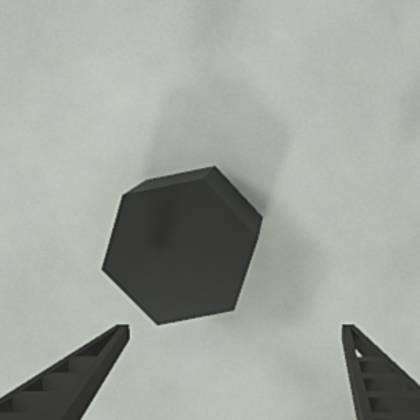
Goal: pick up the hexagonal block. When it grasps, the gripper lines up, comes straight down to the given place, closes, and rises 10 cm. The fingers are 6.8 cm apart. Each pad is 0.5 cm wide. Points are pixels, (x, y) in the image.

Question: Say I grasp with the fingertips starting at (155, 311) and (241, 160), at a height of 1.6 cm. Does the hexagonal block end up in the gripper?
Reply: Yes.
